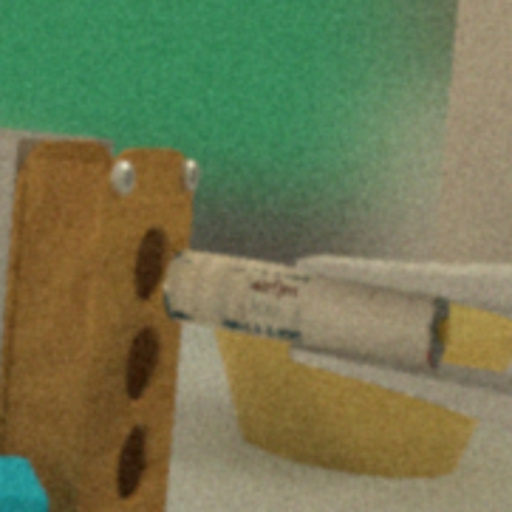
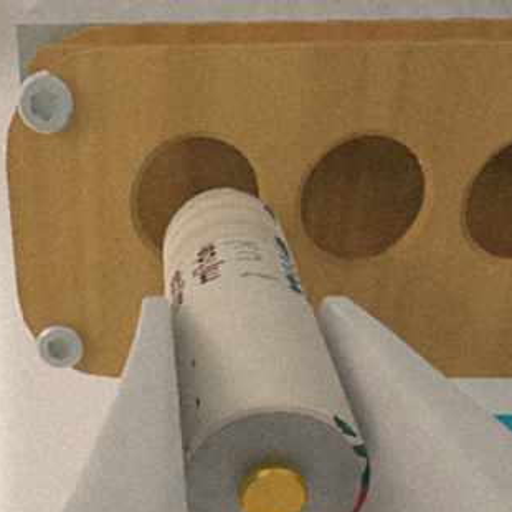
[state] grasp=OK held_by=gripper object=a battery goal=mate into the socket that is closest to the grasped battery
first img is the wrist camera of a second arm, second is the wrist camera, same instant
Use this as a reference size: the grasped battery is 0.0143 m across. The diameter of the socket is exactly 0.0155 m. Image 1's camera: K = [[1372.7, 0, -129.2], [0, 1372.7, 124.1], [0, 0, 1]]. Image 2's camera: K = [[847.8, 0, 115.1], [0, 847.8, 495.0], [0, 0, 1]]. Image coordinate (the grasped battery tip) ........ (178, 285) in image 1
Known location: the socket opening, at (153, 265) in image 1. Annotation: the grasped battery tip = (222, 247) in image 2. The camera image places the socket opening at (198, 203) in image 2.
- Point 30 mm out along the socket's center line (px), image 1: (298, 288)
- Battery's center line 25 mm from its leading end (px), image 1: (301, 306)
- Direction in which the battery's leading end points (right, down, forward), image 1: [-0.80, -0.09, 0.59]
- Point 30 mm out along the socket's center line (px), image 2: (213, 299)
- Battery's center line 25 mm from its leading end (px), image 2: (241, 338)
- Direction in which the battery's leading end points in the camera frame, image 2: [0.03, -0.59, 0.81]
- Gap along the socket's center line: 7.1 mm
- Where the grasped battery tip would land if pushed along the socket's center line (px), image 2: (218, 228)
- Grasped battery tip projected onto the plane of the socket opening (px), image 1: (145, 279)
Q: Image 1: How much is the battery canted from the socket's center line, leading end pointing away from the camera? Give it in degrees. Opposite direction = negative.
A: 0
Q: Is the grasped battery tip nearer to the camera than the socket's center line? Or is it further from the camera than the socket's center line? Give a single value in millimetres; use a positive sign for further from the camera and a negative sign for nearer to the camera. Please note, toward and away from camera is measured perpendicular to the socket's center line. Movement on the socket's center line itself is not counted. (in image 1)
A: -2.7
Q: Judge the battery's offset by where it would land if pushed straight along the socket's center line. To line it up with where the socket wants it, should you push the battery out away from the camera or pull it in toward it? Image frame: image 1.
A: Push out
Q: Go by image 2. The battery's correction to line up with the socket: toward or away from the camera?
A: Toward
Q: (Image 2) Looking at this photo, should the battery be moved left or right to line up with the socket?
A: It should be moved left.
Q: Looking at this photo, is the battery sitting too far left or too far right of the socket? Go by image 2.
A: It's sitting too far right.
